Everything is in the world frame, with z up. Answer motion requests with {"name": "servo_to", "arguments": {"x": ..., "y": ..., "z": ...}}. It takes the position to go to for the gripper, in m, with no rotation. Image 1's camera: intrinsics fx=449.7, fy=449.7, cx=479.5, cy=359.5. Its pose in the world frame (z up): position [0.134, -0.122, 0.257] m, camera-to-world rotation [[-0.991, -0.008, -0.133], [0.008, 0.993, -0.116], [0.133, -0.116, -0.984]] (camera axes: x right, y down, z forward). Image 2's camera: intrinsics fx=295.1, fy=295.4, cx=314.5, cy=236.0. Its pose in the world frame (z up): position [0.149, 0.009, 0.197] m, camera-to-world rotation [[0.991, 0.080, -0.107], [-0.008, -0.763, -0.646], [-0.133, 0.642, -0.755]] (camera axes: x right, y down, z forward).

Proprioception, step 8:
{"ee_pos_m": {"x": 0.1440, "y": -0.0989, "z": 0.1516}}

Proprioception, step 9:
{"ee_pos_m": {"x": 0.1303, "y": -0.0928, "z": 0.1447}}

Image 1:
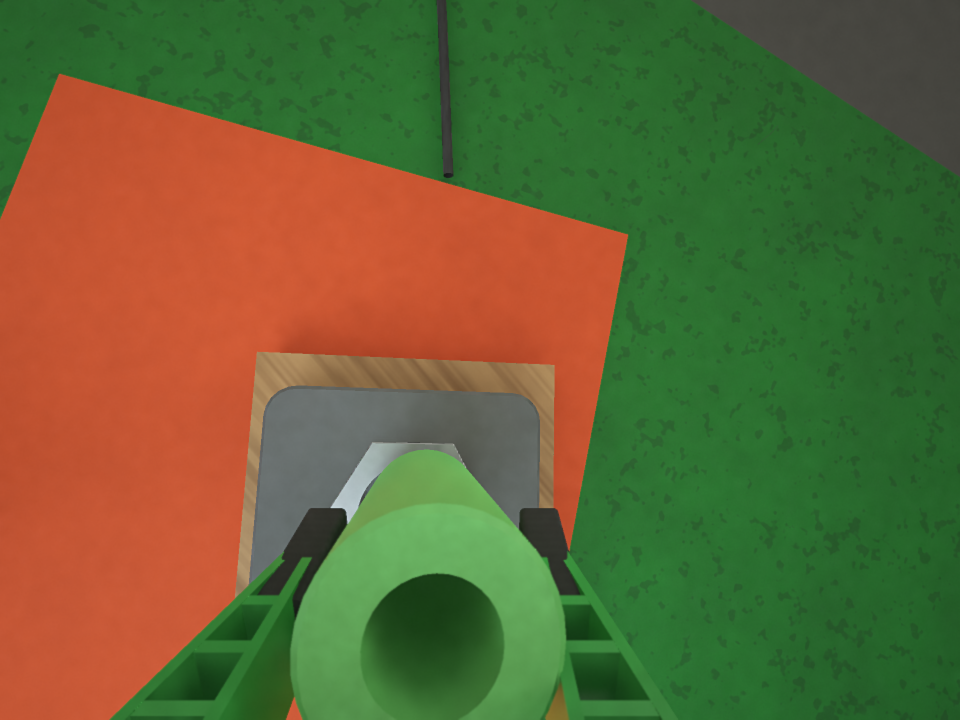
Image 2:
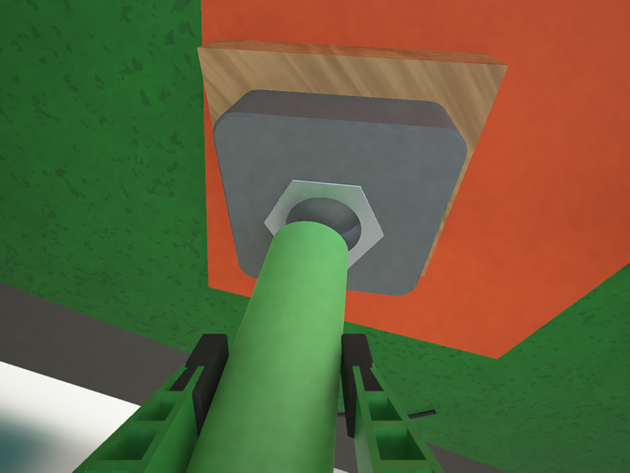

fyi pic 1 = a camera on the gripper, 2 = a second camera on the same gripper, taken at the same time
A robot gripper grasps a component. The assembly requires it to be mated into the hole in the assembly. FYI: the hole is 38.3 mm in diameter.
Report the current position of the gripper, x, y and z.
{"x": 0.1303, "y": -0.0928, "z": 0.1447}
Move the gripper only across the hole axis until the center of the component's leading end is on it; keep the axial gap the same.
{"name": "servo_to", "arguments": {"x": 0.1357, "y": -0.0869, "z": 0.1447}}
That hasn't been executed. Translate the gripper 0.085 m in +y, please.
{"name": "servo_to", "arguments": {"x": 0.1303, "y": -0.0078, "z": 0.1447}}
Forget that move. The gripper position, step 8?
{"x": 0.1440, "y": -0.0989, "z": 0.1516}
